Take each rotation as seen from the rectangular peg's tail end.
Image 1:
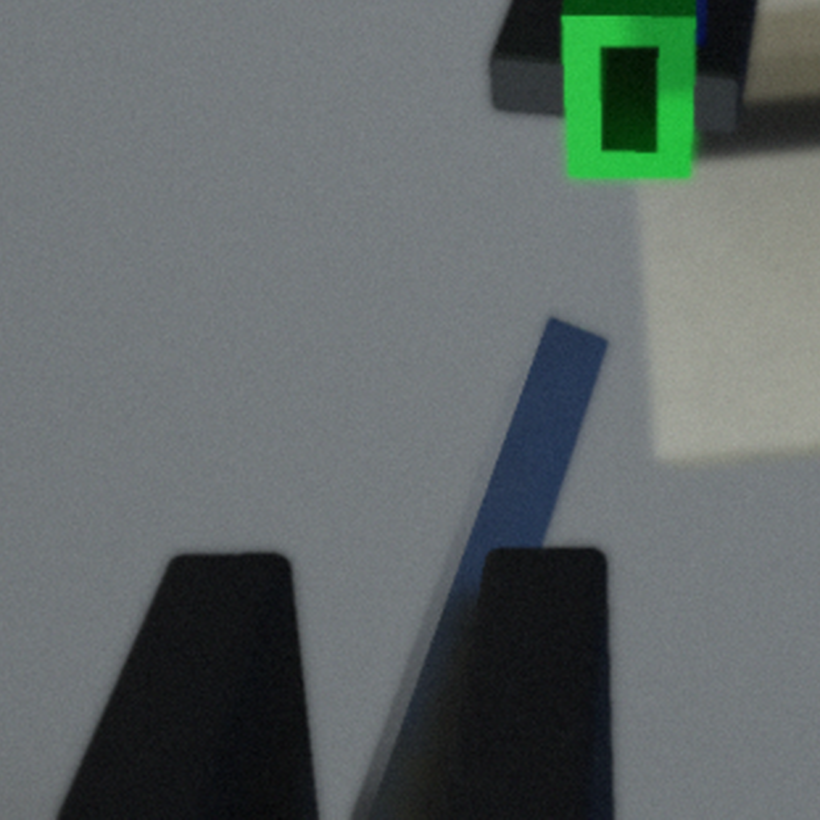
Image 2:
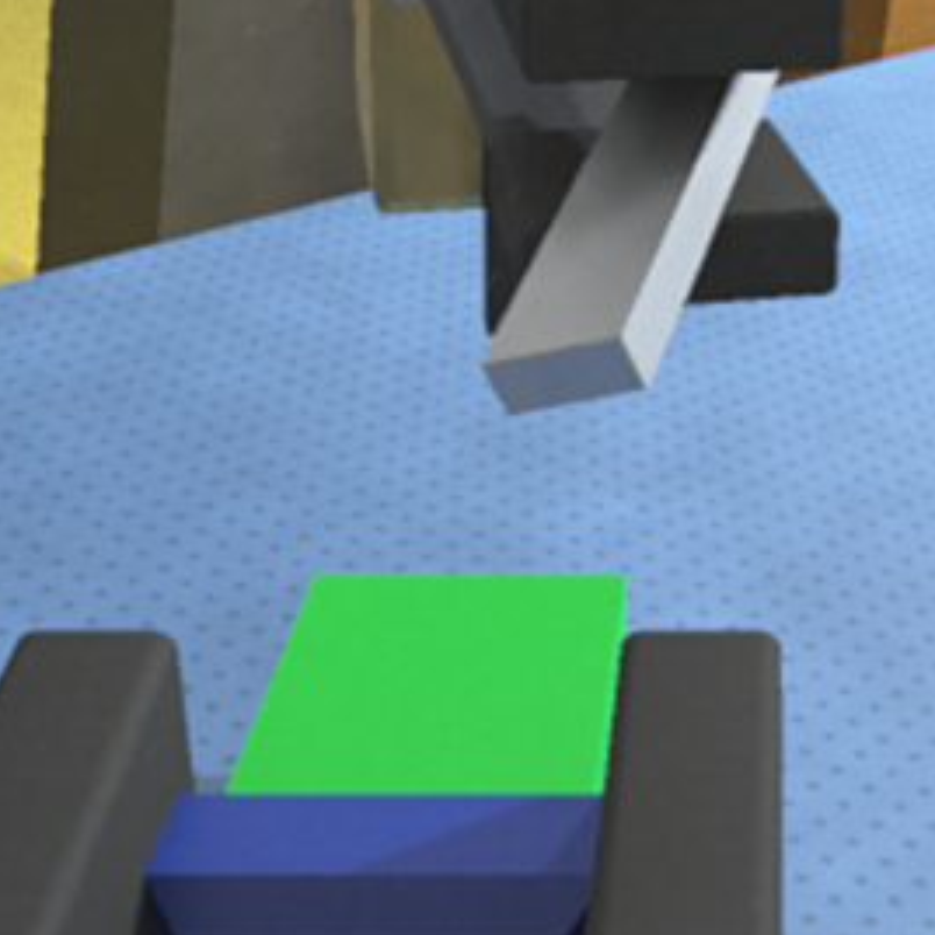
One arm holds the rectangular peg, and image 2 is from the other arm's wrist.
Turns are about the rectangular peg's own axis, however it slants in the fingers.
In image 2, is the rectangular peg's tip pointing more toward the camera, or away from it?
Toward

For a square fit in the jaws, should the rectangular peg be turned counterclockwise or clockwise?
Counterclockwise
